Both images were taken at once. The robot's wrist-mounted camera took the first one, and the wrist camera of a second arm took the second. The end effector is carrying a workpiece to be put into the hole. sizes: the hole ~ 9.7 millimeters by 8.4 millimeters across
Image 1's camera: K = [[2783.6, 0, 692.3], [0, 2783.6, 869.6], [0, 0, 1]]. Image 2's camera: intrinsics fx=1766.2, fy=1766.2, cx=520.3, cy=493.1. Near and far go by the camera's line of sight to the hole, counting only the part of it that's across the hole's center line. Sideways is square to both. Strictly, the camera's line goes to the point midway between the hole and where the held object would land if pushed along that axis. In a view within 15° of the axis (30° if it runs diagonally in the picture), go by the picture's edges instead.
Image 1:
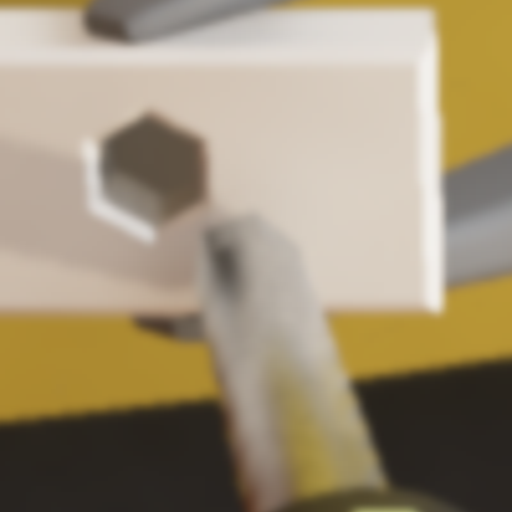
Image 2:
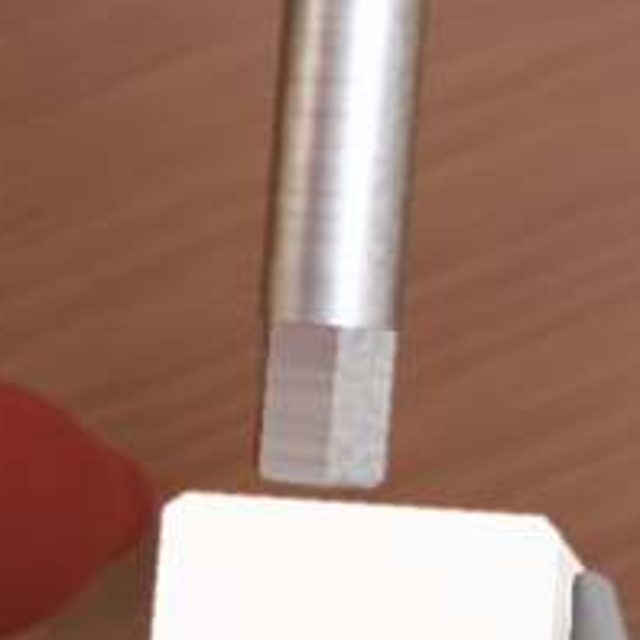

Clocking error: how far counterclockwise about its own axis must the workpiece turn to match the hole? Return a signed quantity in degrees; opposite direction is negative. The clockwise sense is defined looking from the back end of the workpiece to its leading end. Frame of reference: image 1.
11.3

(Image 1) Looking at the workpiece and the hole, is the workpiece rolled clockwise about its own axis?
Yes

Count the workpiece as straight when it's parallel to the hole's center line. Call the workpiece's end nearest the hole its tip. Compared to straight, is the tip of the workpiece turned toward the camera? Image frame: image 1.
No

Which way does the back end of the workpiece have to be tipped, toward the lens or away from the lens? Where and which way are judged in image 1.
Away from the lens

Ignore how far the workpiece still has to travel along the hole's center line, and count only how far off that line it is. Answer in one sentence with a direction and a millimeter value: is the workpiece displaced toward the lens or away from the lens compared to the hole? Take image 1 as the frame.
It is displaced 3.6 mm away from the lens.

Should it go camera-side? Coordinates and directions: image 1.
Yes.

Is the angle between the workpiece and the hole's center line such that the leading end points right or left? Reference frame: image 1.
Left
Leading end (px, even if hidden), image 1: [245, 263]
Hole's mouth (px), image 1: [148, 174]
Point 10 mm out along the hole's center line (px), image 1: [136, 208]
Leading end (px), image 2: [316, 480]
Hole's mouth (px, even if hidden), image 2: [431, 532]
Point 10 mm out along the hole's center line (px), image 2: [442, 388]
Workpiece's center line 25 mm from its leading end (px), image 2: [348, 89]
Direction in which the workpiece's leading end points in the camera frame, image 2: [-0.09, 0.99, 0.07]
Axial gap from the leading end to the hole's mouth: 2.4 mm
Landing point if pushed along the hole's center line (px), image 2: [313, 518]
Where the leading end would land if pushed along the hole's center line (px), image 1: [247, 254]

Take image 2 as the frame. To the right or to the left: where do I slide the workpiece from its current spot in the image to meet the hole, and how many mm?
To the right, 7.8 mm

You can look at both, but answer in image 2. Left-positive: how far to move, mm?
-7.8 mm
